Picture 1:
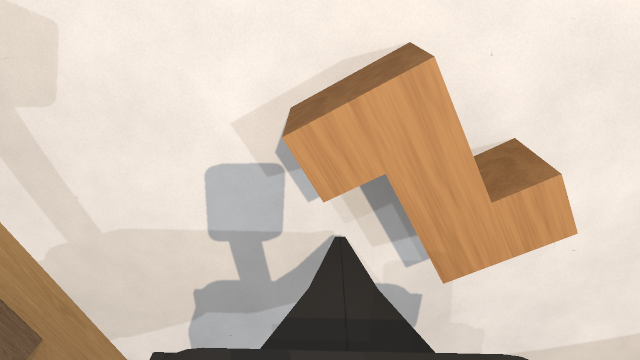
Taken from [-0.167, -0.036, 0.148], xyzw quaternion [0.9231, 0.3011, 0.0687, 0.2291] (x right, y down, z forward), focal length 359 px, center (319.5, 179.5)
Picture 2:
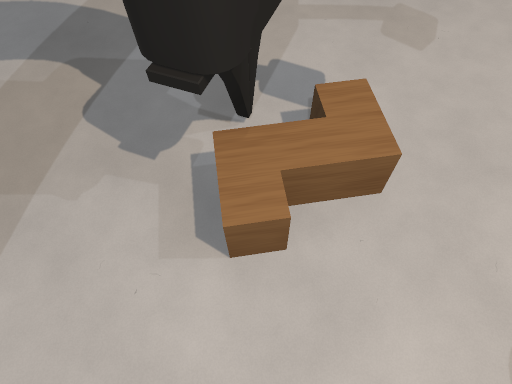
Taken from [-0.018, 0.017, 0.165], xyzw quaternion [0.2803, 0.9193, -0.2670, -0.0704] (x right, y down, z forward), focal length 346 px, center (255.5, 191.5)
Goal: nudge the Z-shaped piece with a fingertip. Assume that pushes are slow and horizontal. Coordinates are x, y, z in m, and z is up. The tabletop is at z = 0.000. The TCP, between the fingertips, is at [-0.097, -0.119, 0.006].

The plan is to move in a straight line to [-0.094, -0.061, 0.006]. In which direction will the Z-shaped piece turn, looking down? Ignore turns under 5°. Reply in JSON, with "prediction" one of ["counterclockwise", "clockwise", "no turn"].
{"prediction": "counterclockwise"}
